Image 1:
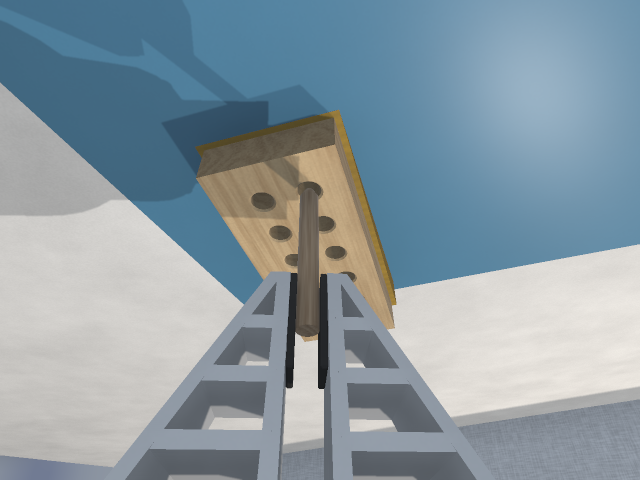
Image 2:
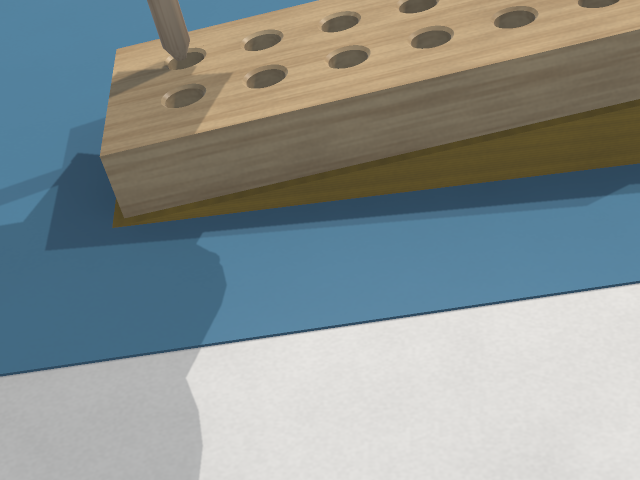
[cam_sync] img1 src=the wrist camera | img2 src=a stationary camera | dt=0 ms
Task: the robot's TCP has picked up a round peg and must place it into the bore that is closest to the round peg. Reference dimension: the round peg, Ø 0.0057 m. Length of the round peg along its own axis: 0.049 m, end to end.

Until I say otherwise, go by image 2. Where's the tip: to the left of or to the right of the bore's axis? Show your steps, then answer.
Tip at (181, 58), bore at (185, 58)
Gap along the axis ≈ 0.2 mm
Pushed straight in, it lands at (181, 58)
Its miss has a component of 3.5 px to the left
Scale that way ≈ 5.05 px/mm
Offset = 3.5 / 5.05 = 0.7 mm
Answer: left
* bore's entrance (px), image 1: (309, 191)
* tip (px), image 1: (309, 190)
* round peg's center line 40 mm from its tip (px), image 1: (307, 298)
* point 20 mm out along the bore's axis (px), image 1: (308, 239)
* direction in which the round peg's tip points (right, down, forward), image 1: [-0.02, -0.74, 0.67]
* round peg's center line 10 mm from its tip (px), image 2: (166, 12)
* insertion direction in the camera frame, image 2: [0.21, 0.79, 0.58]
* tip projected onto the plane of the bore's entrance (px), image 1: (309, 190)
